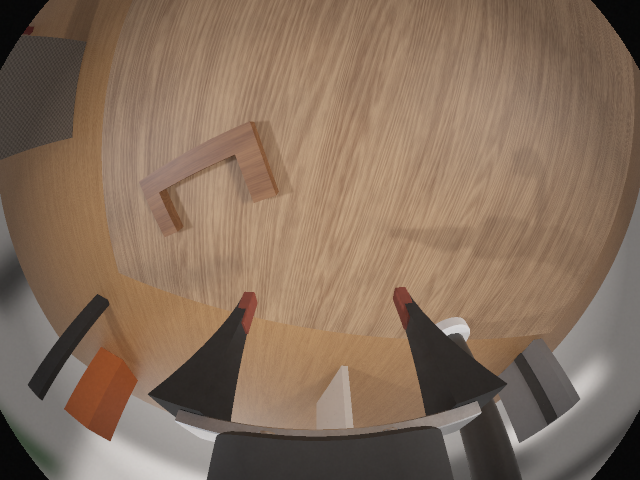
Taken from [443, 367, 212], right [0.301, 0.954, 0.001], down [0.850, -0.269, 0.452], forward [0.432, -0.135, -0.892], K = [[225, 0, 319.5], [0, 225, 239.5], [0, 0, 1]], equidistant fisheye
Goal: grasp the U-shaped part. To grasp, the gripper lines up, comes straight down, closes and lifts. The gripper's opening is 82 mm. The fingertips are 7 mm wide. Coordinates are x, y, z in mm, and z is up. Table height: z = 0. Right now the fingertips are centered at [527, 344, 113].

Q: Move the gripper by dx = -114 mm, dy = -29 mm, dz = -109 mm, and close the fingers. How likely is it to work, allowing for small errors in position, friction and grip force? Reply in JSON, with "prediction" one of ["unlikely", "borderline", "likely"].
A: {"prediction": "unlikely"}

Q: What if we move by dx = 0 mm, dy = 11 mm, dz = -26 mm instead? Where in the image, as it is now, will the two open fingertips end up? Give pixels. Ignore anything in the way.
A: [279, 269] and [398, 264]

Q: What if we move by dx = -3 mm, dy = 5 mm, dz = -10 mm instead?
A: [264, 283] and [396, 278]

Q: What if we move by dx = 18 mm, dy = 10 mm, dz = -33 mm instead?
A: [288, 284] and [396, 279]

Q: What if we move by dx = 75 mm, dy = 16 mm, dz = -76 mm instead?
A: [320, 298] and [397, 293]

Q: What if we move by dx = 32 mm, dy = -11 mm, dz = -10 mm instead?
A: [266, 323] and [380, 319]

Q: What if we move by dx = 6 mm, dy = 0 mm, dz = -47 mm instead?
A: [273, 263] and [378, 260]

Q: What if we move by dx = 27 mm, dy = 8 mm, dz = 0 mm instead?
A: [285, 324] and [408, 317]

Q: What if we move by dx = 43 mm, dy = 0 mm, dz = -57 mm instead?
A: [291, 290] and [382, 287]
